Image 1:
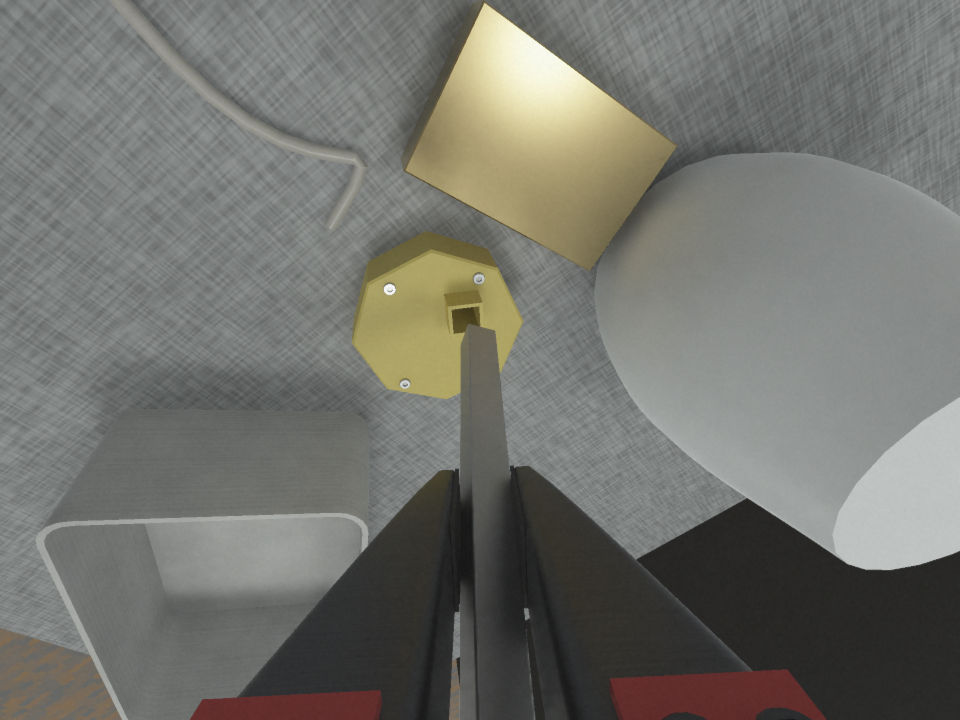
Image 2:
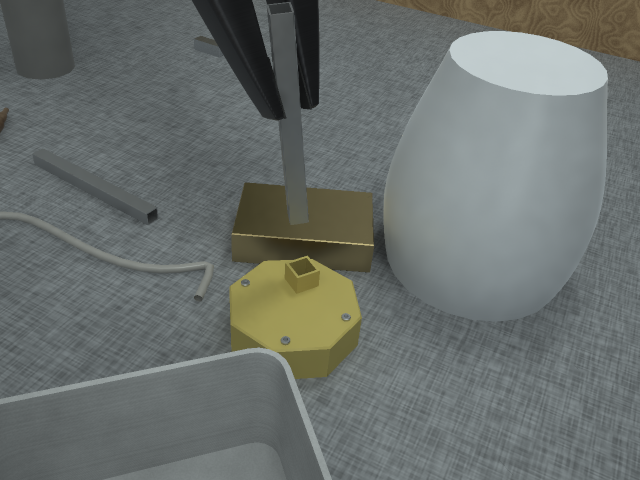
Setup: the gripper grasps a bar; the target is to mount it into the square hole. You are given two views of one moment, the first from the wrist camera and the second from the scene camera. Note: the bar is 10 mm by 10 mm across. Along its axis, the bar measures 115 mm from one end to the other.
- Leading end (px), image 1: (477, 338)
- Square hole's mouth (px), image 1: (466, 320)
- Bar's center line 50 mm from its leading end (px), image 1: (483, 444)
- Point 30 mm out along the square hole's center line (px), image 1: (479, 361)
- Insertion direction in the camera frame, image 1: [-0.18, -0.55, 0.82]
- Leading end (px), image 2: (298, 217)
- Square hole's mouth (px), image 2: (302, 266)
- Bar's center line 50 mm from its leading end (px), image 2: (291, 140)
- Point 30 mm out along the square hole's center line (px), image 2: (305, 223)
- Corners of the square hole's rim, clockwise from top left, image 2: (288, 263), (306, 257), (316, 269), (298, 275)
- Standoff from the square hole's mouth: 28.2 mm
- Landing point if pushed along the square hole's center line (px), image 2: (295, 257)
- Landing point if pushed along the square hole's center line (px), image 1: (465, 302)
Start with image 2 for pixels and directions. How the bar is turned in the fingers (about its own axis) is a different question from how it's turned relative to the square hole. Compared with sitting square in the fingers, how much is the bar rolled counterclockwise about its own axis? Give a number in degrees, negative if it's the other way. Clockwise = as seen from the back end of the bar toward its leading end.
-20
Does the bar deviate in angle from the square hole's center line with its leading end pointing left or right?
Right
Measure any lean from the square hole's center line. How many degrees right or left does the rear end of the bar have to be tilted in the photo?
6° right.
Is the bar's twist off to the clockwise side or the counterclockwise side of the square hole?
clockwise
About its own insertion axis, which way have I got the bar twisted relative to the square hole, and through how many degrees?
Clockwise, through 20 degrees.
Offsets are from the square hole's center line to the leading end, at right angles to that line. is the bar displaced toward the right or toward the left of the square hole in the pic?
toward the left
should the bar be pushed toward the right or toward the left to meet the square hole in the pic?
toward the right
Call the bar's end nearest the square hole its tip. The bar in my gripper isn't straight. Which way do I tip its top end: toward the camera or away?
Away from the camera.
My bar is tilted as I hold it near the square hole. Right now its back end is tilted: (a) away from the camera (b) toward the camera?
b
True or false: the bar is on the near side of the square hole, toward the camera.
False
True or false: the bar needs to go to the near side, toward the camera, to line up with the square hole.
True
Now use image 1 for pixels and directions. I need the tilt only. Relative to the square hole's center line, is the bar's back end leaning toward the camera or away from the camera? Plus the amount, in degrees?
0 degrees
